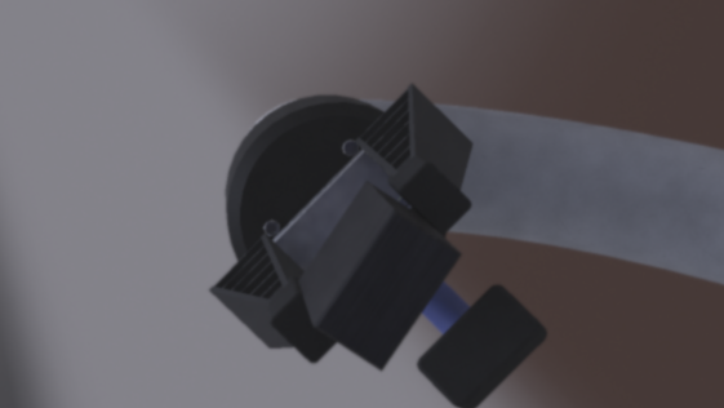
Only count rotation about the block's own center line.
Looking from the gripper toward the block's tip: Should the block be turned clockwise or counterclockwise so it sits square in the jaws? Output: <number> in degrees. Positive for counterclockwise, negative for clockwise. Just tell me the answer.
+11
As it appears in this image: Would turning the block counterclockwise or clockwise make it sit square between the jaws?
Clockwise
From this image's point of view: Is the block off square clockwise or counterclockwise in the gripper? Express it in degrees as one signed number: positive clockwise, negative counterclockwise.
-11
